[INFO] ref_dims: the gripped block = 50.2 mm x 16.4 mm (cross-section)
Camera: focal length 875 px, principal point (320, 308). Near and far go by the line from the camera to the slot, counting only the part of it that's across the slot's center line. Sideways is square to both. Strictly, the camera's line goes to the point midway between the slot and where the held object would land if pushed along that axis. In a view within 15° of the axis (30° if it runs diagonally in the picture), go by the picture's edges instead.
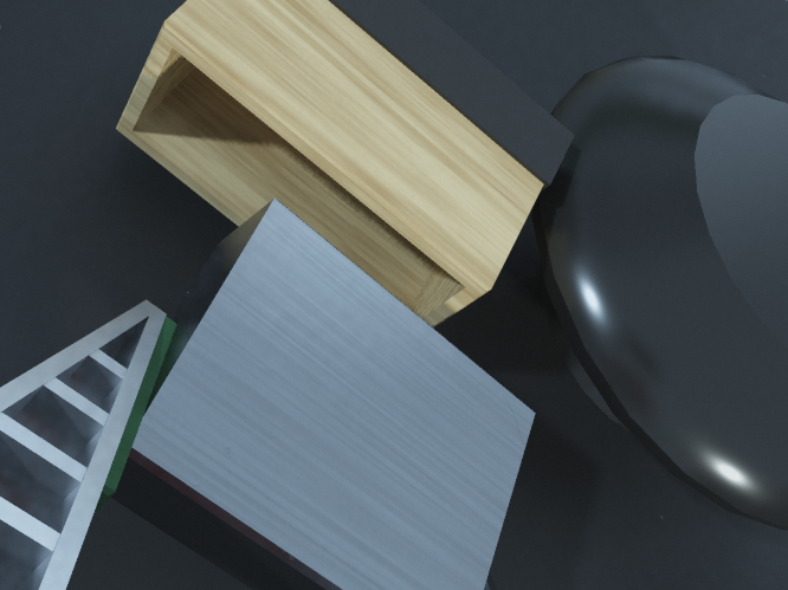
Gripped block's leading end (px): (379, 325)
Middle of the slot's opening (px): (292, 206)
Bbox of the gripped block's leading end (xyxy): [226, 200, 529, 427]
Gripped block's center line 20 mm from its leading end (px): (329, 437)
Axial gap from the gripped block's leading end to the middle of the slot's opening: 1.29 cm
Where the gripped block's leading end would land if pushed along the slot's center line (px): (413, 266)
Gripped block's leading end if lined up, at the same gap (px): (252, 260)
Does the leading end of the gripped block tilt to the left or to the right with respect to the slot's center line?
Left
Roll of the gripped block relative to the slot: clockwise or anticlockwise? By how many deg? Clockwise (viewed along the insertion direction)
8° clockwise
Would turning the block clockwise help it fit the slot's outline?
No.
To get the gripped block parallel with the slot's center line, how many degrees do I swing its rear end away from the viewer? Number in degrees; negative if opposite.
0
